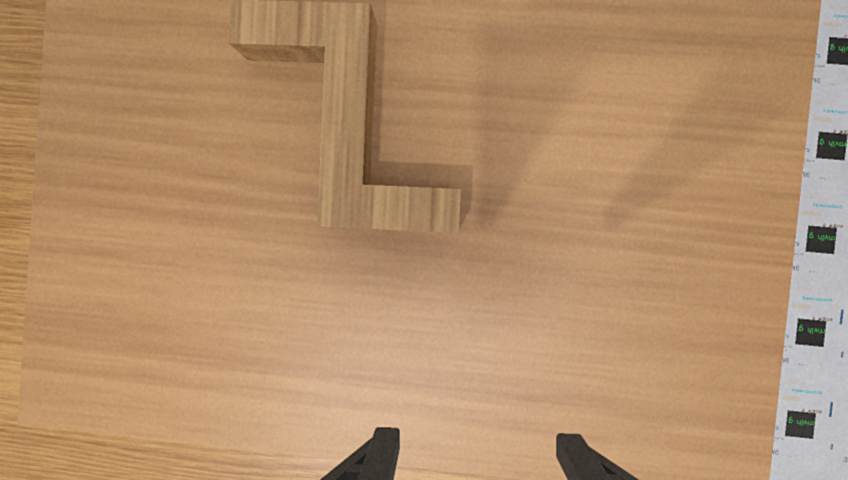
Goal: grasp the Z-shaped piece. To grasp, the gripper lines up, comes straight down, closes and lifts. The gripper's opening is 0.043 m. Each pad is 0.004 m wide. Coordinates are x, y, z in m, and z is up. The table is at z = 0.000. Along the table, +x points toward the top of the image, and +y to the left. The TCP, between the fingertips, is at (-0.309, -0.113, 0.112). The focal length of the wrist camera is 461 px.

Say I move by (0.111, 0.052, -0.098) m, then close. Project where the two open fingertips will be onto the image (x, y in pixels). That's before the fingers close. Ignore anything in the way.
(314, 124) and (401, 125)

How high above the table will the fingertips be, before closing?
0.013 m

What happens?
It's held firmly, and lifts cleanly.
